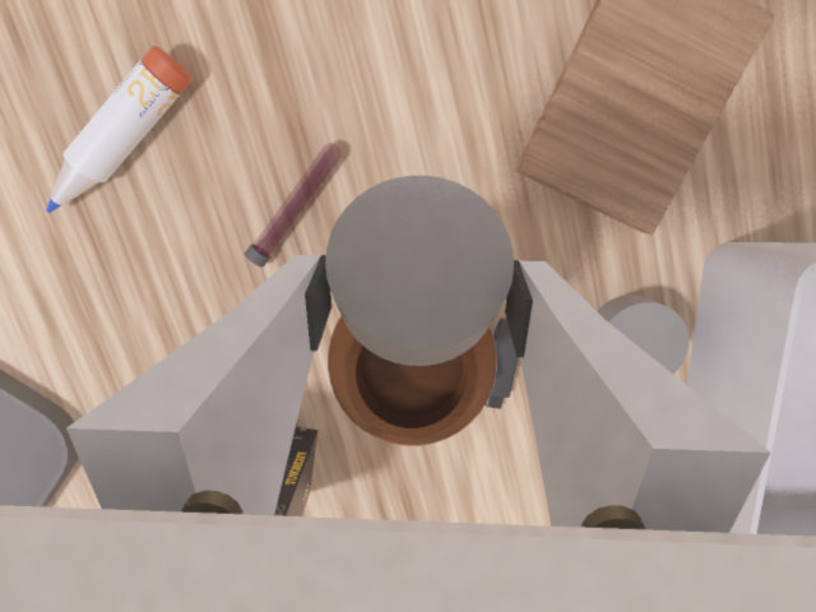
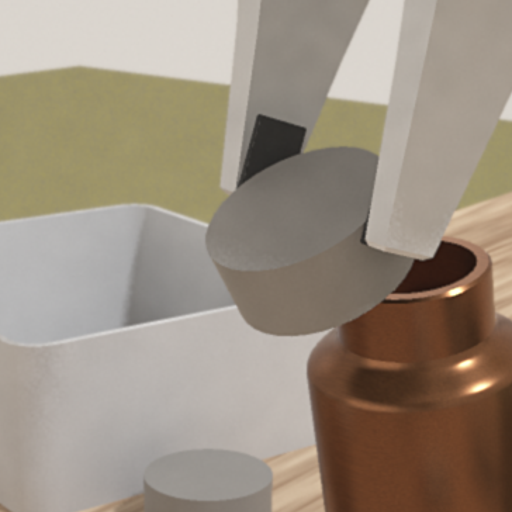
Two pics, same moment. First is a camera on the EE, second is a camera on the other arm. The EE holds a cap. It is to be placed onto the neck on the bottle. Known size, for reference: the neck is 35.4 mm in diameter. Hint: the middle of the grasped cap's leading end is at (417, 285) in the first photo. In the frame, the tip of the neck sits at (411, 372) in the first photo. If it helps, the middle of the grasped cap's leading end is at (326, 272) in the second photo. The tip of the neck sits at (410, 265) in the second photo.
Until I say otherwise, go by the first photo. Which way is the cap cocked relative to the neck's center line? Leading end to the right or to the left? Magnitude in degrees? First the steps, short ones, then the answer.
Leading end at (417, 285)
10 mm back along its center line: (418, 270)
If it were straight, that would be at (418, 284)
The difference has a component of 0.8 px to the right
At about 4.44 px/mm, that's 0.8 / 4.44 = 0.2 mm
Its rear end leans asin(0.2 / 10) = 1° that way, so its leading end points to the left
Answer: Left, 1 degree
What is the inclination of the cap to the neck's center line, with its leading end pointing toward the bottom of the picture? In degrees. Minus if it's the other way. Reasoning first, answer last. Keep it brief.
Leading end at (417, 285)
10 mm back along its center line: (418, 270)
If it were straight, that would be at (418, 284)
The difference has a component of 14.0 px toward the top of the picture
At about 4.44 px/mm, that's 14.0 / 4.44 = 3.2 mm
Its rear end leans asin(3.2 / 10) = 19° that way, so its leading end points toward the bottom of the picture
Answer: +19
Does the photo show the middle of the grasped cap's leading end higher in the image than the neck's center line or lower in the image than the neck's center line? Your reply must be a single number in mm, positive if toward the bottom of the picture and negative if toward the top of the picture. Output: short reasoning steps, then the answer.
Leading end at (417, 285), neck at (411, 372)
Gap along the axis ≈ 6.4 mm
Pushed straight on, it lands at (417, 286)
Its miss has a component of 86.7 px toward the top of the picture
Scale that way ≈ 3.88 px/mm
Offset = 86.7 / 3.88 = 22.3 mm
Answer: -22.3
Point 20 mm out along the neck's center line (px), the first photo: (410, 386)
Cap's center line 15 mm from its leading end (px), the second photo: (299, 216)
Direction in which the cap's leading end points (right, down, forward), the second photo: [0.38, 0.69, 0.62]
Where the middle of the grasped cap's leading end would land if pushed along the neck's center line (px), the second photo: (329, 300)
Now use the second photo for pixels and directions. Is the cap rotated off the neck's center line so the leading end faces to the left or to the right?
Right
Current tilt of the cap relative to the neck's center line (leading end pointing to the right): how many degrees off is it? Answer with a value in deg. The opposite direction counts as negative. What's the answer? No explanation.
+15
